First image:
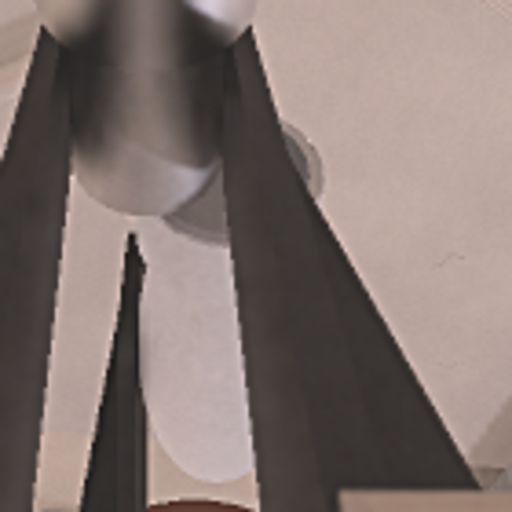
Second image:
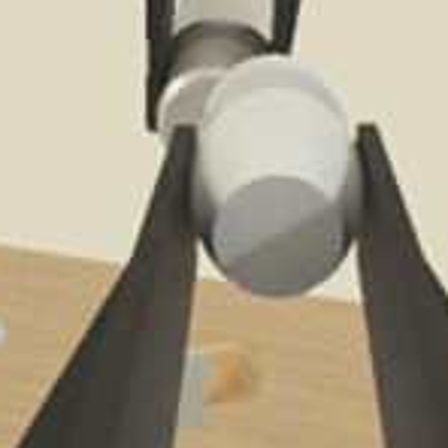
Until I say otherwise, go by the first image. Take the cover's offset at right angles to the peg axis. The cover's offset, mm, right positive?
8 mm
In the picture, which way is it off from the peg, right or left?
right
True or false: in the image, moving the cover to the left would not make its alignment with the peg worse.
True
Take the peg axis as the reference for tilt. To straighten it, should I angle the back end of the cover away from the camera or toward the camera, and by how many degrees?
Away from the camera, 2 degrees
